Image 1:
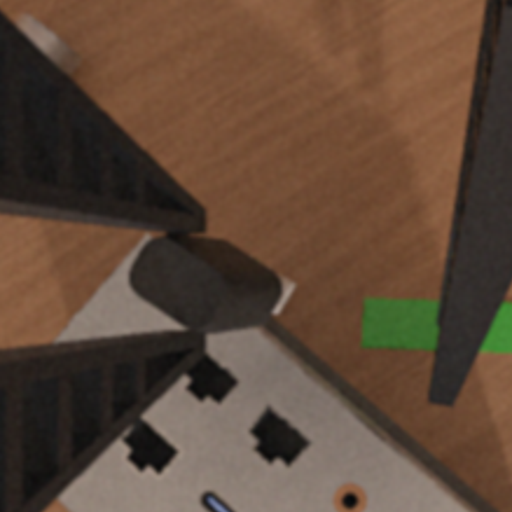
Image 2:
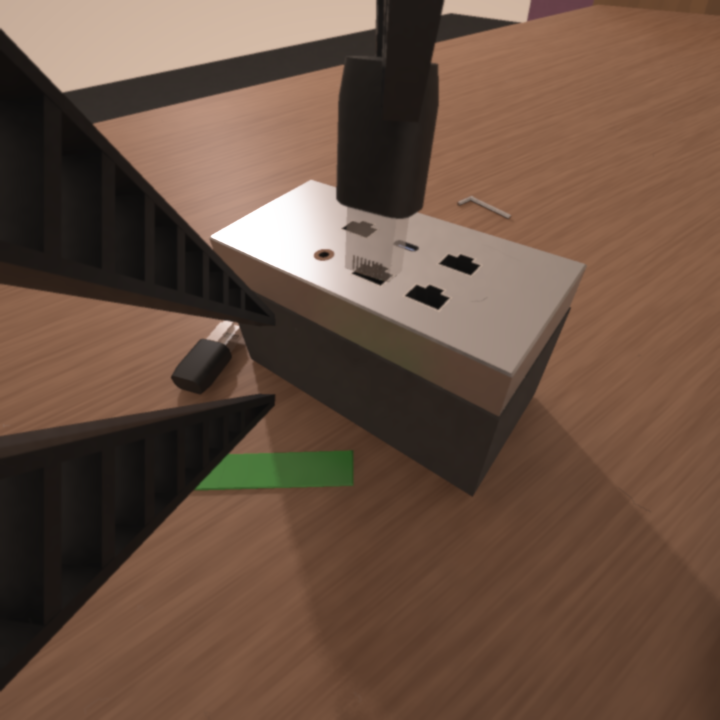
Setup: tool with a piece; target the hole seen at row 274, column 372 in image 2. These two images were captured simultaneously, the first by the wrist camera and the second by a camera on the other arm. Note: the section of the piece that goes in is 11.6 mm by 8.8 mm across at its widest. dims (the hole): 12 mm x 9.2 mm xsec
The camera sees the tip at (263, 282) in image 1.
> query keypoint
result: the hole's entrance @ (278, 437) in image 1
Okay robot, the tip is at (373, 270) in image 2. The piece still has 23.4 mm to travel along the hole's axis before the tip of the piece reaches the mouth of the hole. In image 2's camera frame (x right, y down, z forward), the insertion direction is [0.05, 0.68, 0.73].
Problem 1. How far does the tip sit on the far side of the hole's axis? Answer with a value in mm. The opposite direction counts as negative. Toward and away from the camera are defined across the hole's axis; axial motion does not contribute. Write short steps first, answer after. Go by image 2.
Tip at (373, 270), hole at (372, 274)
Gap along the axis ≈ 23.4 mm
Pushed straight in, it lands at (375, 341)
Its miss has a component of 66.6 px nearer to the camera
Scale that way ≈ 2.15 px/mm
Offset = 66.6 / 2.15 = 31.0 mm
Answer: -31.0

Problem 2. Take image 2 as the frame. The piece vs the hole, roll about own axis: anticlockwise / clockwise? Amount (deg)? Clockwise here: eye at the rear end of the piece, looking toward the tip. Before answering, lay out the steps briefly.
Across its tip, its midline runs from (352, 263) to (395, 277)
Matched to the hole, that would run from (353, 262) to (393, 278)
So it's rolled about 7° anticlockwise
Answer: anticlockwise, 7°

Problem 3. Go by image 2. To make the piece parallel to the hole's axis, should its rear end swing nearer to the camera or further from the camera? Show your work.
If it were straight, the piece would be seen about 55° from end-on
It's seen about 64° from end-on
Its rear end leans 64 - 55 = 9° further from the camera, so its tip points nearer to the camera
Answer: nearer

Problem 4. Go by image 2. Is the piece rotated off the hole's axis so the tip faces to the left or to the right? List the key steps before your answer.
Tip at (373, 270)
20 mm back along its center line: (381, 180)
If it were straight, that would be at (370, 185)
The difference has a component of 11.1 px to the right
At about 5.0 px/mm, that's 11.1 / 5.0 = 2.2 mm
Its rear end leans asin(2.2 / 20) = 6° that way, so its tip points to the left
Answer: left
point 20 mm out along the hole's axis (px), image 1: (258, 441)
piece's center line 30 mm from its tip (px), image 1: (202, 283)
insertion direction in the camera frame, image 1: [0.08, 0.14, 0.99]
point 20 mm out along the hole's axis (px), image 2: (369, 217)
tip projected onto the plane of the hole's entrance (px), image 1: (285, 297)
